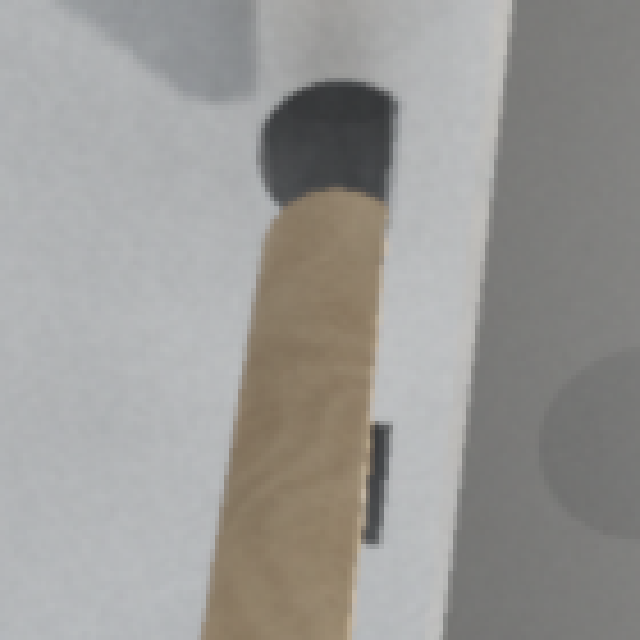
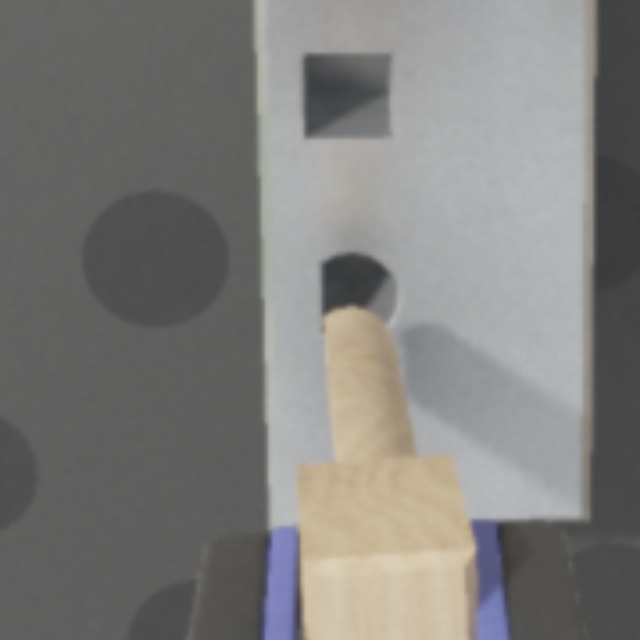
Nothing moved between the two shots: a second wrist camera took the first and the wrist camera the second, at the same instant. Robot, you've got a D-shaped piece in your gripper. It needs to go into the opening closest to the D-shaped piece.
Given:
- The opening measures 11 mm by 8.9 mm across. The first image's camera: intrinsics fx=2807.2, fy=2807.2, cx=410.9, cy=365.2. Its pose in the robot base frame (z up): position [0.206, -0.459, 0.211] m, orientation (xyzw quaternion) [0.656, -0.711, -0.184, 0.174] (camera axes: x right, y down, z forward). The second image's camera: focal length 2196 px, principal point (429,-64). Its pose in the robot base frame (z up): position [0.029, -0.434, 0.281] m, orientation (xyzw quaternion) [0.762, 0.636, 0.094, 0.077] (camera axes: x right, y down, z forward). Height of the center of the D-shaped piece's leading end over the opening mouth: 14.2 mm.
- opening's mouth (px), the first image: (340,159)
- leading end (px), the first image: (339,257)
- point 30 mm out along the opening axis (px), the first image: (331,387)
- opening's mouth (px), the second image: (351,298)
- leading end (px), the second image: (350,350)
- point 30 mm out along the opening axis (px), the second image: (354,414)
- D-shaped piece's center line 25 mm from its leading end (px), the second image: (362,431)
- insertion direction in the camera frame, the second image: [-0.04, -0.24, 0.97]
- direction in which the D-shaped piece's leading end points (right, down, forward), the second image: [-0.08, -0.13, 0.99]
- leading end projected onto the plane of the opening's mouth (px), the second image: (349,299)
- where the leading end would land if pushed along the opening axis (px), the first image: (343,158)
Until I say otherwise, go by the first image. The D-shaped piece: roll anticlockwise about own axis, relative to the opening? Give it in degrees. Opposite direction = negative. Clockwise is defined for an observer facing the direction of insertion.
1
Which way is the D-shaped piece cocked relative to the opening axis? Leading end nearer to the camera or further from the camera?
nearer
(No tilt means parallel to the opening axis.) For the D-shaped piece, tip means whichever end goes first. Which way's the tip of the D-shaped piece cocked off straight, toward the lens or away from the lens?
Toward
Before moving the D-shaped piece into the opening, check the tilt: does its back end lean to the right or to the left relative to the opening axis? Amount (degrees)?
2° left
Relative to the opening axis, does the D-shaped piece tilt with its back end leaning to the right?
no
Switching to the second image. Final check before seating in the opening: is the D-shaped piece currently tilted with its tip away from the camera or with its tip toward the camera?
It is tilted with its tip 6° away from the camera.
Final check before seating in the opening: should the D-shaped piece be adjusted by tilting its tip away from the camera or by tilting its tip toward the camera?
It should be adjusted by tilting its tip 6° toward the camera.
